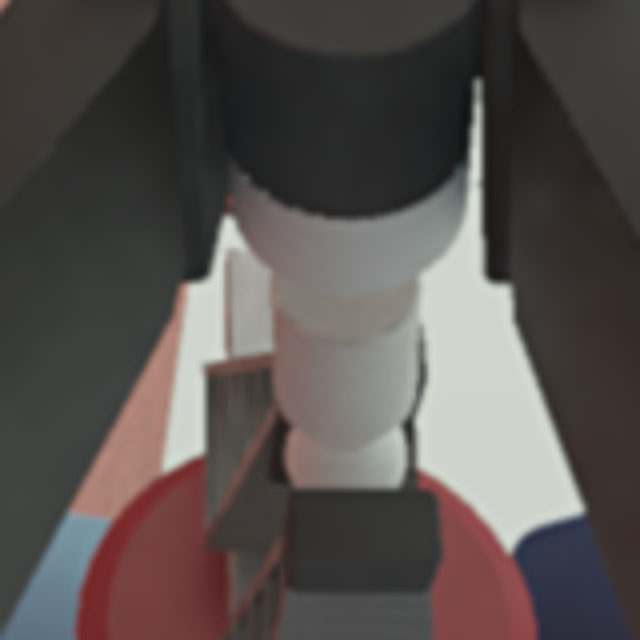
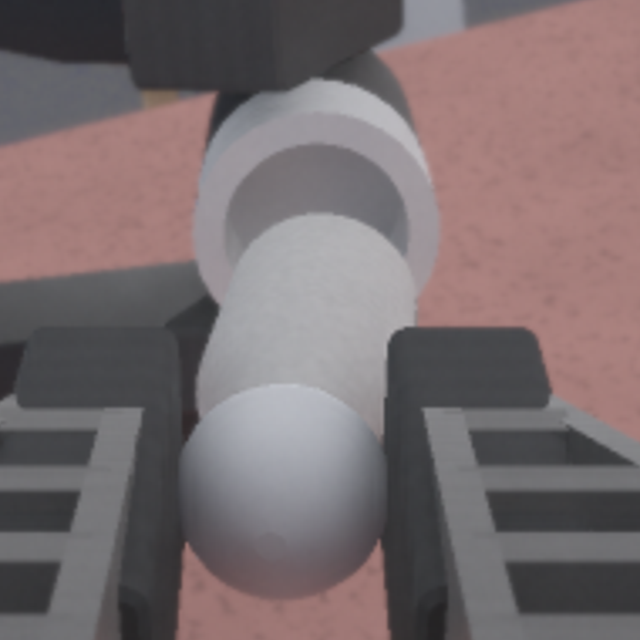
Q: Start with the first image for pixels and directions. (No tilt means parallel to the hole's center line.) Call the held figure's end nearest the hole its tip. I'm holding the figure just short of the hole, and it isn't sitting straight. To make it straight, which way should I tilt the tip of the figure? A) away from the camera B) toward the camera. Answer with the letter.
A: B
